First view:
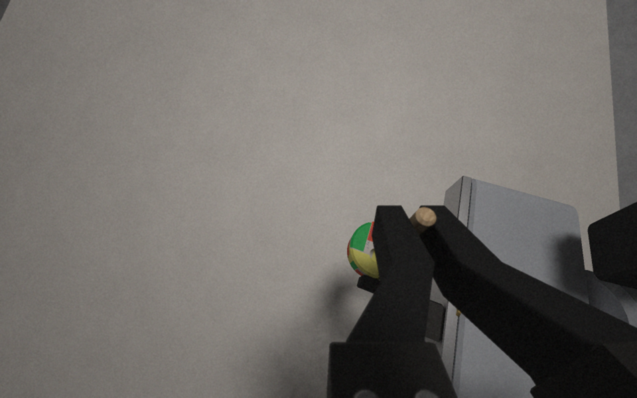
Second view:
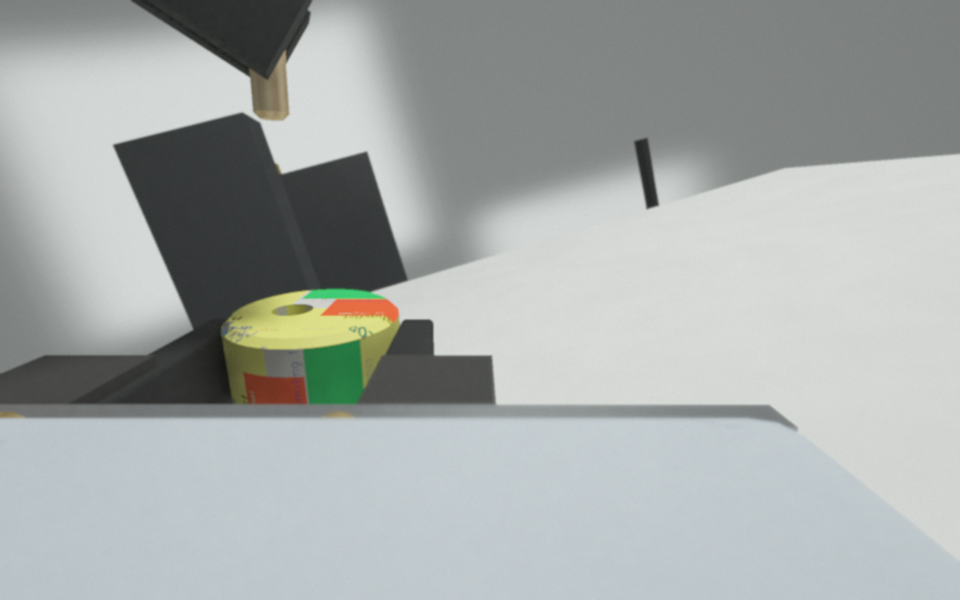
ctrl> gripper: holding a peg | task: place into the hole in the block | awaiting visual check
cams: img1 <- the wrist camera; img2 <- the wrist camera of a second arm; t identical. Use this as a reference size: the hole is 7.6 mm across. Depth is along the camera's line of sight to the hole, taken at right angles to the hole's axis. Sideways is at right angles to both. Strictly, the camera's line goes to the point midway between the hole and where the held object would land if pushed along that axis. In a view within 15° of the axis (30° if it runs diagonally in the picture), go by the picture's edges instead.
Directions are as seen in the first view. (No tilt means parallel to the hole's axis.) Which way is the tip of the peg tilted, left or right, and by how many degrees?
Right, 3 degrees
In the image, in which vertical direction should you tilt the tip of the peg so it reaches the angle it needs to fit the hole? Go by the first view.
Up
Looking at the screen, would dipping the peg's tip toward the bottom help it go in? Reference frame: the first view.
No
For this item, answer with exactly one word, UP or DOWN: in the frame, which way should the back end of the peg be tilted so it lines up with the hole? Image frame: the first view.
DOWN
